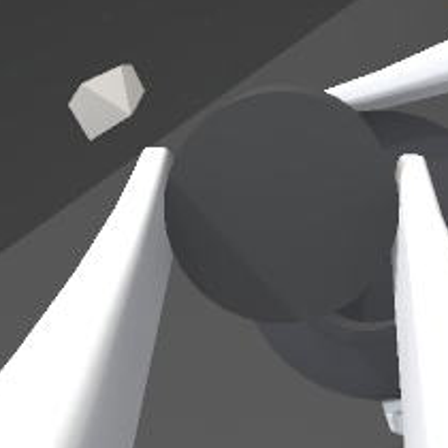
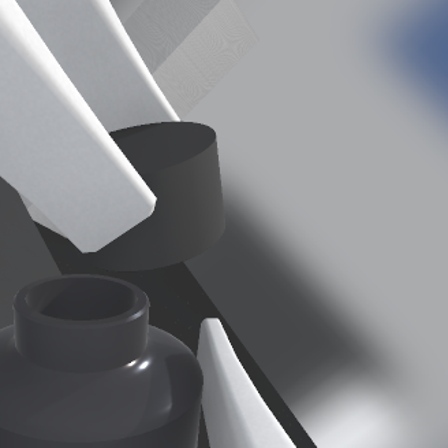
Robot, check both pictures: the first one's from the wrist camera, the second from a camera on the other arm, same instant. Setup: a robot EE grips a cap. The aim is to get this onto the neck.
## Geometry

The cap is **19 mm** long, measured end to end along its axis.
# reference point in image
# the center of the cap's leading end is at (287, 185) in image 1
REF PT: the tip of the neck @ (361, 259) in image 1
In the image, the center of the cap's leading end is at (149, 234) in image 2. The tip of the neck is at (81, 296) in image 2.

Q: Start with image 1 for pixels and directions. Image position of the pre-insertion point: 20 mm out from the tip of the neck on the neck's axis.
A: (341, 268)

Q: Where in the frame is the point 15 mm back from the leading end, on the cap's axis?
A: (283, 203)

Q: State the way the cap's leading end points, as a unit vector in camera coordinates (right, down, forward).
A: [-0.02, -0.10, 0.99]

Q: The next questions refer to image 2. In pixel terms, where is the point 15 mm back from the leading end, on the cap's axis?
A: (137, 168)

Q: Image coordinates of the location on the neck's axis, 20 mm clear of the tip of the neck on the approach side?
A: (81, 204)

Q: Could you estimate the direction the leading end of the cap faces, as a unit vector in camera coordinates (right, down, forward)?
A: [0.21, 0.84, 0.50]

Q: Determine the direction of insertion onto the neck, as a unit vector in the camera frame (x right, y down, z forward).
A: [-0.02, 0.92, 0.38]

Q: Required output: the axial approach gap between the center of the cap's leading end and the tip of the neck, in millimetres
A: 12.1 mm

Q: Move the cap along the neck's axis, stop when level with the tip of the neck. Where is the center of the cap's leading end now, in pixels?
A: (146, 286)

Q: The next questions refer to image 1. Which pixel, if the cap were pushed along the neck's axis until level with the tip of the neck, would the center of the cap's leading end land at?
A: (303, 186)

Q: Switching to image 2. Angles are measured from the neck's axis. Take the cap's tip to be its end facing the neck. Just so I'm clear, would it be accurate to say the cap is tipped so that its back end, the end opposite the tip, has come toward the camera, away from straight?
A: Yes

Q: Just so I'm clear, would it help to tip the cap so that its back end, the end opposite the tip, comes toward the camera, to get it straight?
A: No

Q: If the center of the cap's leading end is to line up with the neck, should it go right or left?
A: Left

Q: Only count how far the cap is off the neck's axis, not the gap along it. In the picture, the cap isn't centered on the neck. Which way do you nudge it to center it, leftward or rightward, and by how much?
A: Leftward, 14.2 mm

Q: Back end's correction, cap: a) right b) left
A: a

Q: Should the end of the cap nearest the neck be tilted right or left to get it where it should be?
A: left

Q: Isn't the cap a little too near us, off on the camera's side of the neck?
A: No

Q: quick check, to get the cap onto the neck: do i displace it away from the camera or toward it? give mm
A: toward the camera, 7.2 mm
